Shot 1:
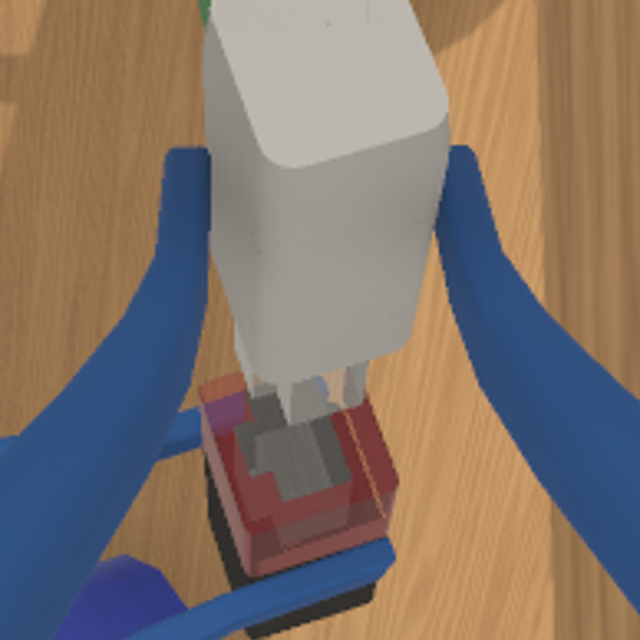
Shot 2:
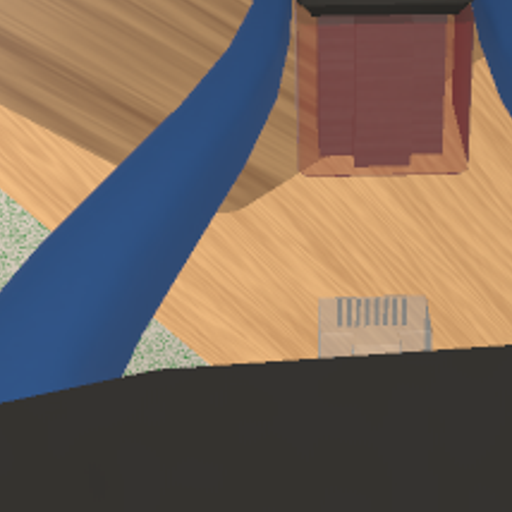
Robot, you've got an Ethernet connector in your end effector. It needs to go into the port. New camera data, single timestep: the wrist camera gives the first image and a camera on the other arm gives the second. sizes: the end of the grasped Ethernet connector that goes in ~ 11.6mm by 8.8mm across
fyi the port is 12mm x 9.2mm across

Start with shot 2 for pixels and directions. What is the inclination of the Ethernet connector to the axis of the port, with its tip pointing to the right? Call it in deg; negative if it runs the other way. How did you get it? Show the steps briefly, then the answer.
Tip at [374, 313]
10 mm back along its center line: [373, 389]
If it were straight, that would be at [373, 390]
The difference has a component of 0.1 px to the left
At about 9.25 px/mm, that's 0.1 / 9.25 = 0.0 mm
Its rear end leans asin(0.0 / 10) = 0° that way
Final answer: 0
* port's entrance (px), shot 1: [298, 434]
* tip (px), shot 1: [303, 355]
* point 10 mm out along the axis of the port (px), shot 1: [300, 398]
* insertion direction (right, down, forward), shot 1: [0.01, 0.41, 0.91]
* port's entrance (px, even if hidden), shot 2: [378, 137]
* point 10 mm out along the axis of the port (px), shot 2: [377, 223]
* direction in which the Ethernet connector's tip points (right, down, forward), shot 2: [0.00, -0.92, -0.39]
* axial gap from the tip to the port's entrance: 21.2 mm
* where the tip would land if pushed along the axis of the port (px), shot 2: [376, 137]
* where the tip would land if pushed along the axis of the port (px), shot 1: [298, 435]
